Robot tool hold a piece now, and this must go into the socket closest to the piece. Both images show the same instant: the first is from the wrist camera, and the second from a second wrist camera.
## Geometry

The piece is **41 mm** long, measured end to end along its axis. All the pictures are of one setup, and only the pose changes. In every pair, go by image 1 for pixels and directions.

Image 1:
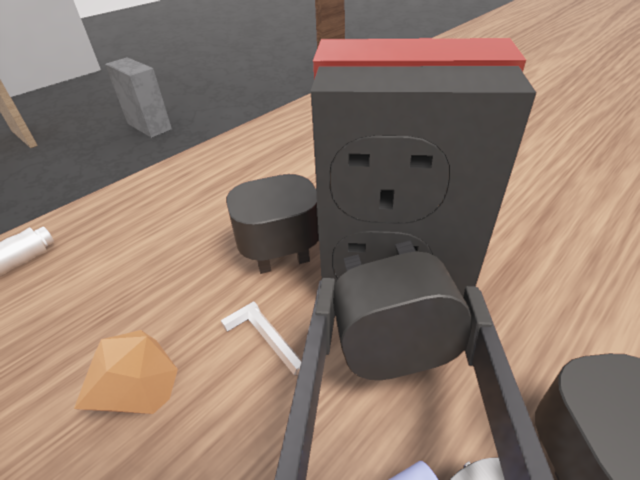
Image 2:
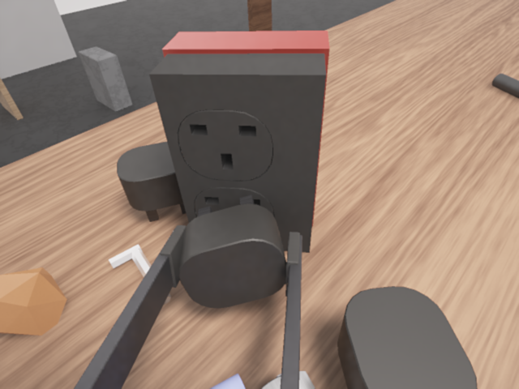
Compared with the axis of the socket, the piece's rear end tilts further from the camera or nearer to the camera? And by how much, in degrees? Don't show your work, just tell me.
6.7° nearer
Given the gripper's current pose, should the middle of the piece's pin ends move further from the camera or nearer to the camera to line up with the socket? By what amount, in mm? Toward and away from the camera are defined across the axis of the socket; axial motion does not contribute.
2.2 mm further
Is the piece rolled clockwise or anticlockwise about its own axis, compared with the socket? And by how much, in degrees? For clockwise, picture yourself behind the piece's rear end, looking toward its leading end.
12.2° anticlockwise
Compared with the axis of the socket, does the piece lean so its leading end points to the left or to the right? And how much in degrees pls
13.4° left
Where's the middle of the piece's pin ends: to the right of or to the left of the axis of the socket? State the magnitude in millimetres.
0.1 mm left
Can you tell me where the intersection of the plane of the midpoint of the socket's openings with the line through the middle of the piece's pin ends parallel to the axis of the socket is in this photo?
(381, 261)

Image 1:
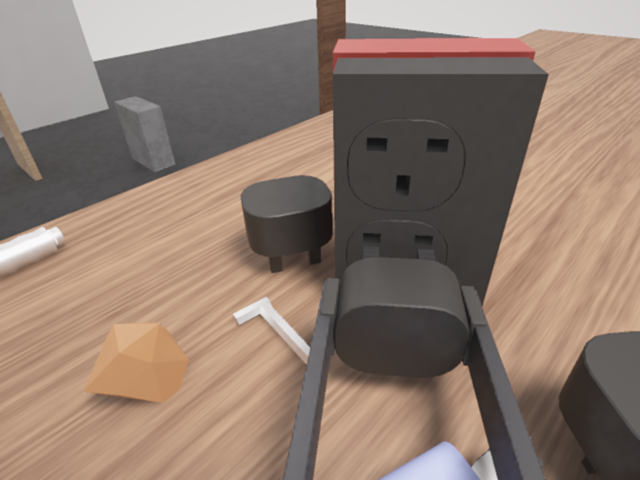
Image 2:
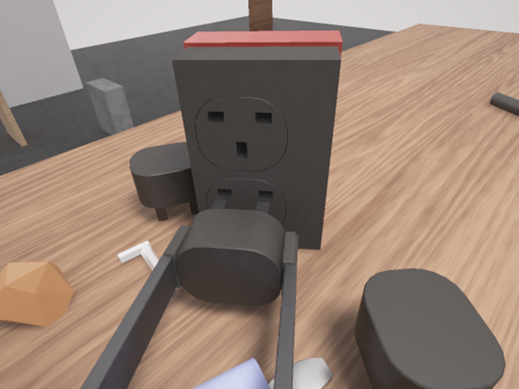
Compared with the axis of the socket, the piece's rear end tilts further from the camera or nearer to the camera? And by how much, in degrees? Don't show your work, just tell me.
0.0°
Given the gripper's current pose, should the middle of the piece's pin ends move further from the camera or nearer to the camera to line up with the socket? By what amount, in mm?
0.0 mm
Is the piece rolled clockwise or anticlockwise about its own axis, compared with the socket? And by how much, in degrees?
0.0°
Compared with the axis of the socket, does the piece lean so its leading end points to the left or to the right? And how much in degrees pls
0.0°
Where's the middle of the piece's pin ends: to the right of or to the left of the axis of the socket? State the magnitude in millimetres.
0.0 mm
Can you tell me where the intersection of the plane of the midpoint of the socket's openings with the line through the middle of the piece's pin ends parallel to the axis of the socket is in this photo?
(395, 256)
